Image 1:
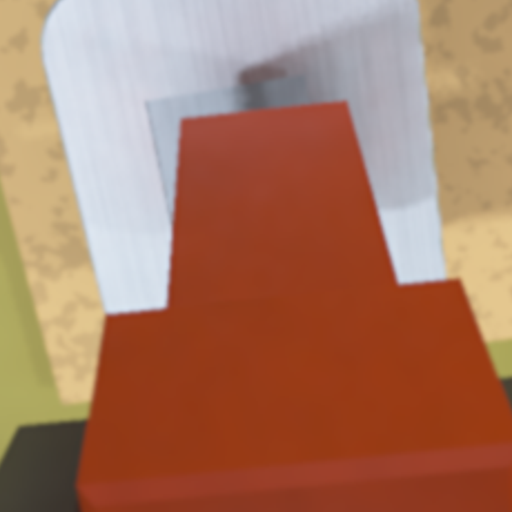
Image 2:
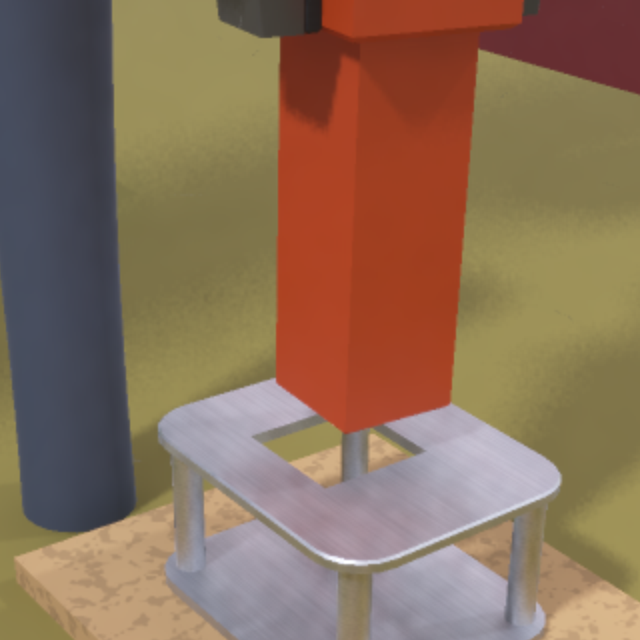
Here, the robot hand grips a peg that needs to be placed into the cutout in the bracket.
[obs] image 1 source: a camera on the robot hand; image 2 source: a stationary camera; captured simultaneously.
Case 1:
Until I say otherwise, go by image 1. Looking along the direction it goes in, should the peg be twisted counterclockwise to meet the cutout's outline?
Yes.

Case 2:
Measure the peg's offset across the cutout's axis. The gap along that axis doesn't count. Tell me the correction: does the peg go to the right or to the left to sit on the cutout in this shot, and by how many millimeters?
To the left, 4.0 millimeters

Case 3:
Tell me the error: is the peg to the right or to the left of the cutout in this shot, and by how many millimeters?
To the right, 4.0 millimeters

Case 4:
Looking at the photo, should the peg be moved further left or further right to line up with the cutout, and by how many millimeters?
Further left, 4.0 mm
